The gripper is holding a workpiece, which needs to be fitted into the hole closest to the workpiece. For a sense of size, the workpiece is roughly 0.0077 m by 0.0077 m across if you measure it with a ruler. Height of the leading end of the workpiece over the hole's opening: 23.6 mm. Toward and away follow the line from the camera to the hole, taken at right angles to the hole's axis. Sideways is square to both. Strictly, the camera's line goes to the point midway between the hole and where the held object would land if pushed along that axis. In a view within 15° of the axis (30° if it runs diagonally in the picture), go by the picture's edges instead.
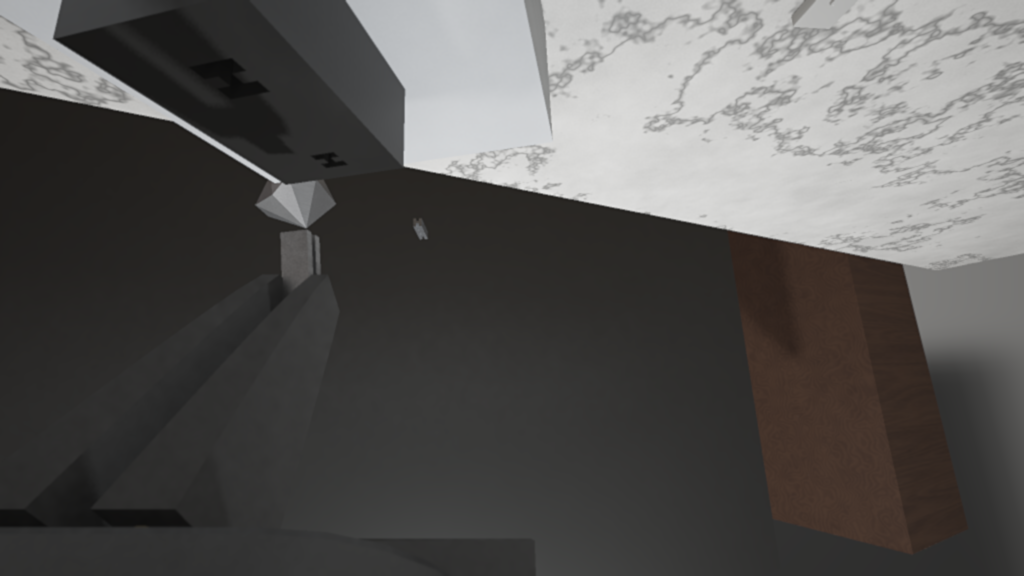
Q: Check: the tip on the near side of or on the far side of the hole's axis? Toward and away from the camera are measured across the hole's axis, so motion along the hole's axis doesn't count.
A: Far side

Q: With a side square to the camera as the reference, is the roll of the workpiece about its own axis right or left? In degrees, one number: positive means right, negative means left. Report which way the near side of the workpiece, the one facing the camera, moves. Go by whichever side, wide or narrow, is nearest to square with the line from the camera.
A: -26

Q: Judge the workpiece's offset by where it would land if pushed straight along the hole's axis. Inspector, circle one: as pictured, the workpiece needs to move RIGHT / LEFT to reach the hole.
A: Right

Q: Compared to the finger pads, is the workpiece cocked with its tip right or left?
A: Left

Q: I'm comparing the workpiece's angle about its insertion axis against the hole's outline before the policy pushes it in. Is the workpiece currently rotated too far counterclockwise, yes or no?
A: No.

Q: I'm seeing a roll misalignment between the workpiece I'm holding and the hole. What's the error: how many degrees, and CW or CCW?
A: 11° CW

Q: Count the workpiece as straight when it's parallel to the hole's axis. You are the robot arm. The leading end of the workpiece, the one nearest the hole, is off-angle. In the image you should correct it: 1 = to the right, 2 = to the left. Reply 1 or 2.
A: 1

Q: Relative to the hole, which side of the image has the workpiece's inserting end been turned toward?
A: Left

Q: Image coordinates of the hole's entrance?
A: x=329, y=160

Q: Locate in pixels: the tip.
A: x=300, y=235

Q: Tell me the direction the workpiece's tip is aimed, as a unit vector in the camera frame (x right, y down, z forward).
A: [-0.12, -0.98, 0.17]

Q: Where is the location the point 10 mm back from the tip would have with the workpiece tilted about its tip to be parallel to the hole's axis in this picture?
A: x=297, y=267

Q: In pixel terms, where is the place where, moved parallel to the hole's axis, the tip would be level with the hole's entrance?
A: x=305, y=163
